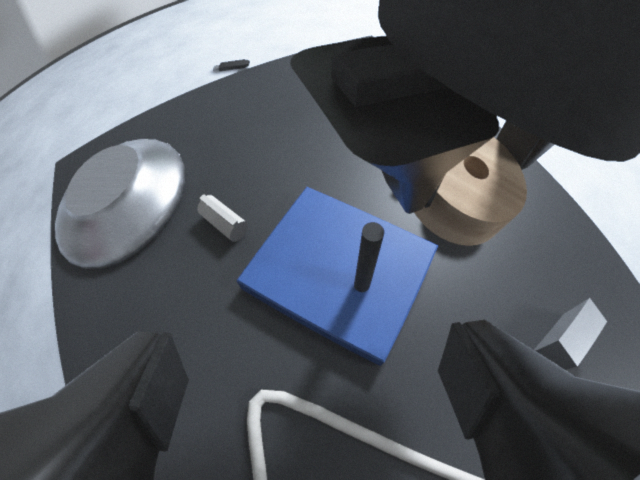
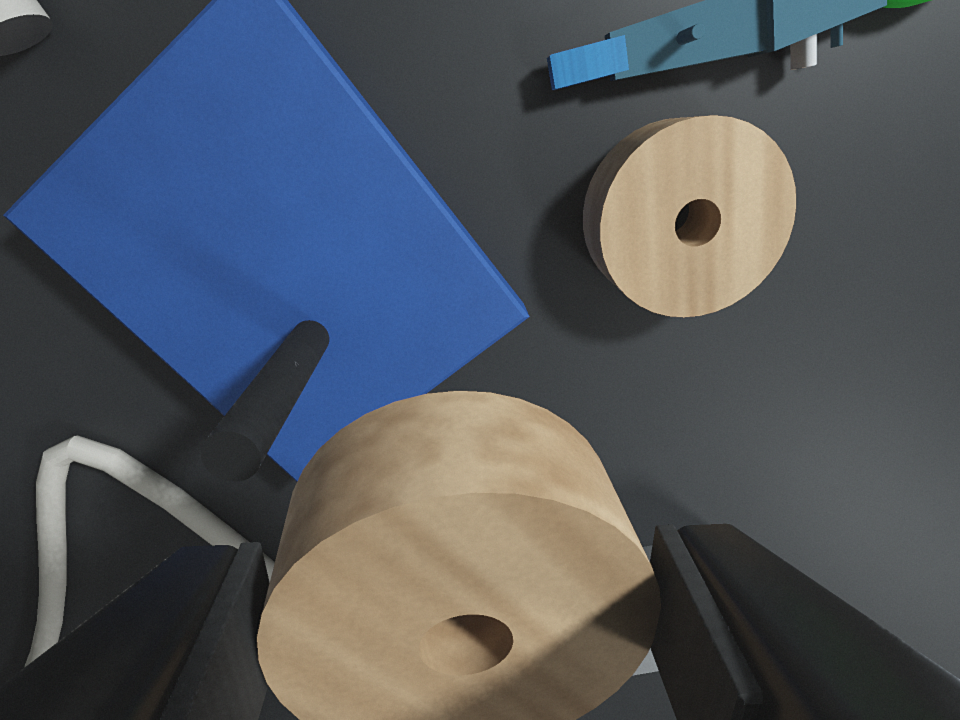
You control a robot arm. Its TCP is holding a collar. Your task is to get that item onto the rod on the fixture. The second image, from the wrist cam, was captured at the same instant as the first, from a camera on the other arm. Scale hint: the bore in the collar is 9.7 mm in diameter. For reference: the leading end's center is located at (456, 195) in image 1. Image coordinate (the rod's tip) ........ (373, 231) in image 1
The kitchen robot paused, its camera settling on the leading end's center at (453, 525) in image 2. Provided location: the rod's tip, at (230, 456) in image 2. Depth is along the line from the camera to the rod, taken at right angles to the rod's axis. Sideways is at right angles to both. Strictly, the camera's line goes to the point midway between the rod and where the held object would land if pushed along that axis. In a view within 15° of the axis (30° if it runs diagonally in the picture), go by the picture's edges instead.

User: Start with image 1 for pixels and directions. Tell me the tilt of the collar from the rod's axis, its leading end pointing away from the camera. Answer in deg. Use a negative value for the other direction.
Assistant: 2
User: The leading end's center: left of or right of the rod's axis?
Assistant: right
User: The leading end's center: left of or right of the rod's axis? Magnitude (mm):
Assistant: right, 24.0 mm
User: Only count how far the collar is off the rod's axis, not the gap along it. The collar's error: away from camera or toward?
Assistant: Away from the camera.
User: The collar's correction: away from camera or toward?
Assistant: Toward the camera.
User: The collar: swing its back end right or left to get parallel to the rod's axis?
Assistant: left
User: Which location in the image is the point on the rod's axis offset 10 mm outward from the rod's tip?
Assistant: (376, 215)
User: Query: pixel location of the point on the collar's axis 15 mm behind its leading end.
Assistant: (474, 170)
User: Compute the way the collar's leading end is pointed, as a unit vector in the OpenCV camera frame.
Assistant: [-0.07, 0.43, 0.90]
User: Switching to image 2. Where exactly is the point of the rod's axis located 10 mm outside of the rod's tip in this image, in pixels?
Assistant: (202, 499)
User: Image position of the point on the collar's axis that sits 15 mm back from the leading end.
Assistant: (464, 630)
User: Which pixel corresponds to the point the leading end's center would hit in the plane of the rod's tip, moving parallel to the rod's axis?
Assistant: (452, 475)
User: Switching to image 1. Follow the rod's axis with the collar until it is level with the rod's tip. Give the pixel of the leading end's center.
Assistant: (447, 213)
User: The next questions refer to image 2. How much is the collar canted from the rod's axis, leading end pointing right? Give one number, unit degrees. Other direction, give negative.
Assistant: -6
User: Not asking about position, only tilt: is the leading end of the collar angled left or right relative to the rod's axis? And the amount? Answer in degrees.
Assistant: left, 6°
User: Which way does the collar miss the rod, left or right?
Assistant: right
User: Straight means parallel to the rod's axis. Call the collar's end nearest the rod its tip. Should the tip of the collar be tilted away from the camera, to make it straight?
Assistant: Yes
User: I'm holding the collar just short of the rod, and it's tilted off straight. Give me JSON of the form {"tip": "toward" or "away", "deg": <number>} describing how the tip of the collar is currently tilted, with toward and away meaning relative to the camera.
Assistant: {"tip": "toward", "deg": 5}
